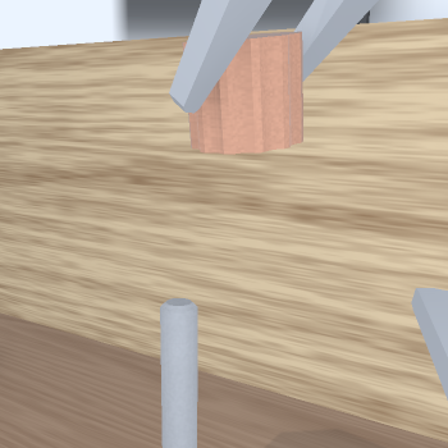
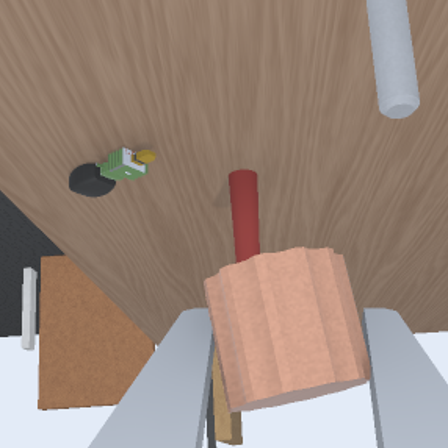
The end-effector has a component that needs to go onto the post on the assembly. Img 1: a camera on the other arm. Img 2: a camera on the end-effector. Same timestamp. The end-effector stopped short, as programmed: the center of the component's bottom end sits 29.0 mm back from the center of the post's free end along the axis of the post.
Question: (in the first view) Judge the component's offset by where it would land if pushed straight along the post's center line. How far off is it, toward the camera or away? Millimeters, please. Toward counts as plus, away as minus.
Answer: -20.8 mm
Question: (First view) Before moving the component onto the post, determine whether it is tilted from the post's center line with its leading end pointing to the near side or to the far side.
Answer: far side
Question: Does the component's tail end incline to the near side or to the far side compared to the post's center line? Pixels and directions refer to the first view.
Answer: near side
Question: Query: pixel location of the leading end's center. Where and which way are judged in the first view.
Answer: (247, 142)
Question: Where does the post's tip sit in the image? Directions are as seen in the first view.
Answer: (178, 301)
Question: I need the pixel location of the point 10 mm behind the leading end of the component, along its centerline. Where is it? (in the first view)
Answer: (244, 93)
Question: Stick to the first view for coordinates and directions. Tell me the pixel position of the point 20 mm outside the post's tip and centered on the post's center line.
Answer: (178, 199)
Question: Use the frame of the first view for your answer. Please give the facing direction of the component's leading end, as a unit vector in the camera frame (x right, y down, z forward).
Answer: [0.08, 0.92, 0.39]
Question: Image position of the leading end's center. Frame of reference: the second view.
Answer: (273, 273)
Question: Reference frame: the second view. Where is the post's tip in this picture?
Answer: (400, 111)
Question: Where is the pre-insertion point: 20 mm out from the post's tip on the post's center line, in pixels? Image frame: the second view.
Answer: (413, 215)
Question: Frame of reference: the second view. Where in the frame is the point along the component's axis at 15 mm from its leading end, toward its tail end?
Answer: (292, 360)
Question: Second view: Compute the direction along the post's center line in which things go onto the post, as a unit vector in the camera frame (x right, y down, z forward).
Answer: [-0.07, -0.97, 0.24]
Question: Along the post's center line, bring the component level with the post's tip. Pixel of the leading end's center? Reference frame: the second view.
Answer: (262, 118)
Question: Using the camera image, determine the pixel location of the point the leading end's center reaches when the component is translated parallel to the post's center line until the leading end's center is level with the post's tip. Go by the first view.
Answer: (244, 273)
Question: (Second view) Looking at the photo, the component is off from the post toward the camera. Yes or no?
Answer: Yes
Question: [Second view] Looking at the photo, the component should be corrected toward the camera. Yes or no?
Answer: No
